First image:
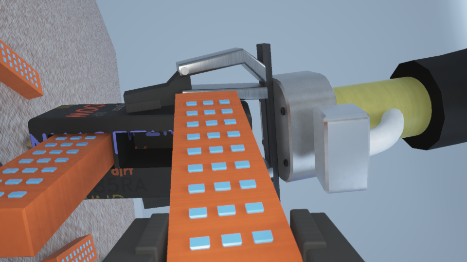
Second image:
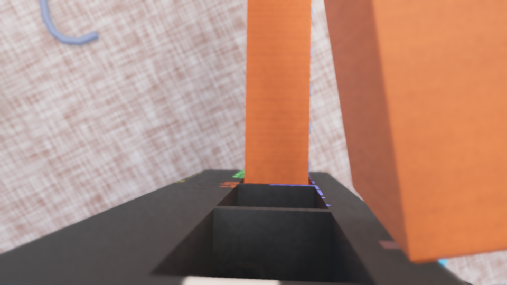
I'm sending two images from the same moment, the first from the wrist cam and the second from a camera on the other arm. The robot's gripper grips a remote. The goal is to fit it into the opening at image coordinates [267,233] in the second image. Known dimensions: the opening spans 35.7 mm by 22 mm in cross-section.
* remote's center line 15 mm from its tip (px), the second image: [426, 106]
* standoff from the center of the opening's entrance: 3.7 mm
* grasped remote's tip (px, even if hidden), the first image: [206, 107]
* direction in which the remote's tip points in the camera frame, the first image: [-0.13, -0.44, 0.89]
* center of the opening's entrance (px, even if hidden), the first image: [214, 148]
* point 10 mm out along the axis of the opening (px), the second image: [268, 163]

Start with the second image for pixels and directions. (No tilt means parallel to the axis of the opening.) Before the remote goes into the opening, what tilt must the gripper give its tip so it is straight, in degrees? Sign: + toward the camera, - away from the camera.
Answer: +8°
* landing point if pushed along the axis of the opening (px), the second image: [439, 234]
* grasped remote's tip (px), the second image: [440, 208]
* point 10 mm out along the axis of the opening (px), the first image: [213, 153]

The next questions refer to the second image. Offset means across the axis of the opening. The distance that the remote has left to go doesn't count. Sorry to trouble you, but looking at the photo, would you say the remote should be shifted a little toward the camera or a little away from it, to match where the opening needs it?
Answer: toward

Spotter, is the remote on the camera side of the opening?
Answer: No

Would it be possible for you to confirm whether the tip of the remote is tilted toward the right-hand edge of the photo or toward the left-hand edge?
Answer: It is tilted toward the right-hand edge.

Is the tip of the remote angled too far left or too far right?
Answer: Too far right
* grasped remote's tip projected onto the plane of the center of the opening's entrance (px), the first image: [207, 106]
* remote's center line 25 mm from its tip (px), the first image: [209, 127]

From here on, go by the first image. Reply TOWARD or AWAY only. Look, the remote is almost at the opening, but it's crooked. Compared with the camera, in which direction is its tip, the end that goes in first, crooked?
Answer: TOWARD
